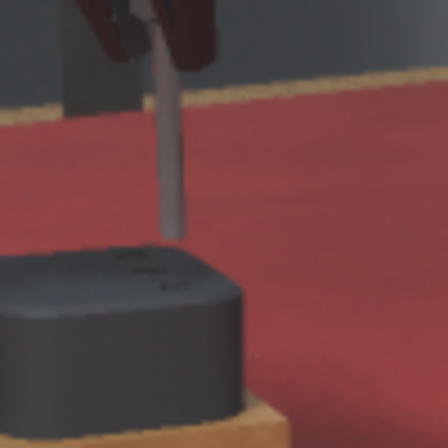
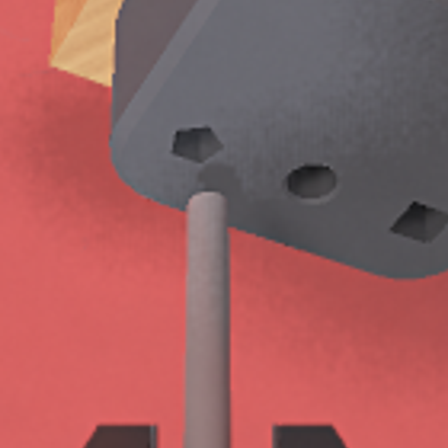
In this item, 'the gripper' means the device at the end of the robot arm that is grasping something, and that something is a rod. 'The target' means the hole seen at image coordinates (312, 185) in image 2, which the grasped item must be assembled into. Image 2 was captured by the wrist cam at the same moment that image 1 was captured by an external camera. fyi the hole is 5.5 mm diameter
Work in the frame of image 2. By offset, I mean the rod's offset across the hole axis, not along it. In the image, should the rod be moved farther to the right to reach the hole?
Yes
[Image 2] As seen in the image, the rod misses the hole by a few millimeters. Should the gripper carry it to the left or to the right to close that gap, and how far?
To the right, 11 mm
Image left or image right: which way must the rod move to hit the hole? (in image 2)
Image right
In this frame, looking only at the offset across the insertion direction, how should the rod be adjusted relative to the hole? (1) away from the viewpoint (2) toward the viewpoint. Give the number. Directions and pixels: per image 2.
1
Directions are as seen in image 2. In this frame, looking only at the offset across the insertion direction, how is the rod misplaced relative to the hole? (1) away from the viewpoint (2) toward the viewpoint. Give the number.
2
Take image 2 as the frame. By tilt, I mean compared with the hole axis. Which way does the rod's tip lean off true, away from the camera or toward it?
Away
